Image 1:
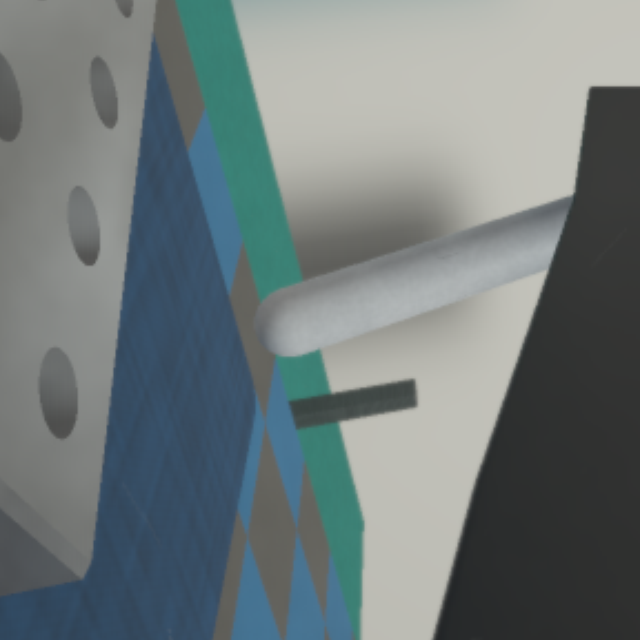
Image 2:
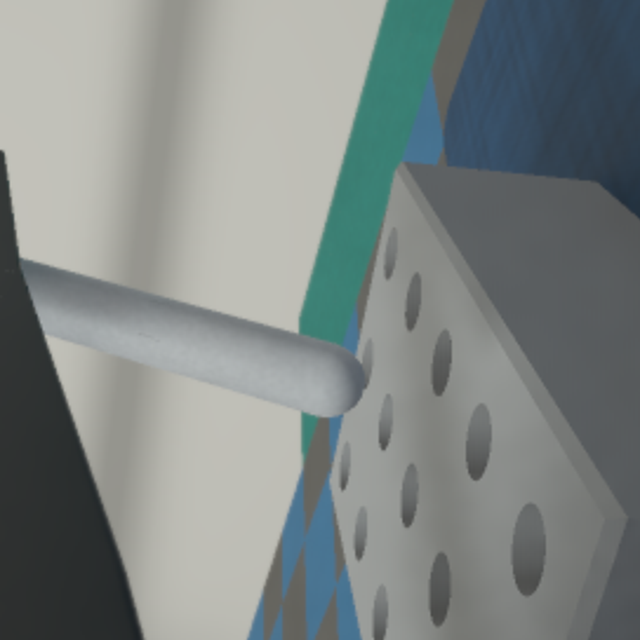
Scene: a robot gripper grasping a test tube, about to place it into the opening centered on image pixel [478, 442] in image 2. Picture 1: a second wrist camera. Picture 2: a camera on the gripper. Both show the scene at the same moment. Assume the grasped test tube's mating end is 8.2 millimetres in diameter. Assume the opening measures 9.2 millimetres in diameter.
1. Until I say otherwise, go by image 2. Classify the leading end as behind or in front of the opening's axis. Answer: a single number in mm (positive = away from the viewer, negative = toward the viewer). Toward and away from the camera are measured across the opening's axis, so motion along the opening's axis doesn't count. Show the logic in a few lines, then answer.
Image 2: leading end at [363, 390], opening at [478, 442]
Image 1: leading end at [256, 333], opening at [84, 225]
Let g be the gap along the axis, d the offset away from image 2's camera, and s the offset downward in image 2
s ≈ -3.8 mm
In image 2 it looks 11.4 mm out along the axis: 0.96 g + 0.28 d = 11.4
In image 1 it looks 15.3 mm across the axis (down is positive): -0.97 d - 0.23 s = 15.3
Solving: g = 16.2 mm, d = -14.9 mm
Answer: -14.9

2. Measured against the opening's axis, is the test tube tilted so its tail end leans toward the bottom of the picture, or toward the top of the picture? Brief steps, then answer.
Leading end at [363, 390]
30 mm back along its center line: [99, 314]
If it were straight, that would be at [85, 350]
The difference has a component of 38.7 px toward the top of the picture
At about 8.6 px/mm, that's 38.7 / 8.6 = 4.5 mm
Its tail end leans asin(4.5 / 30) = 9° that way, so its leading end points toward the bottom of the picture
Answer: up

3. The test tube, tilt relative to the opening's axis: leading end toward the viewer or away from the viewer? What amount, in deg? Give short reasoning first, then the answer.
If it were straight, the test tube would be seen about 79° from end-on
It's seen about 90° from end-on
Its tail end leans 90 - 79 = 11° away from the viewer, so its leading end points toward the viewer
Answer: toward, 11°
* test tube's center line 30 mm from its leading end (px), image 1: [500, 251]
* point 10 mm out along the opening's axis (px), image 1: [178, 212]
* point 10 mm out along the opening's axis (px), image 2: [388, 428]
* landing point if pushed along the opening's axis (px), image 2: [525, 414]
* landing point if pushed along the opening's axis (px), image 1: [106, 358]
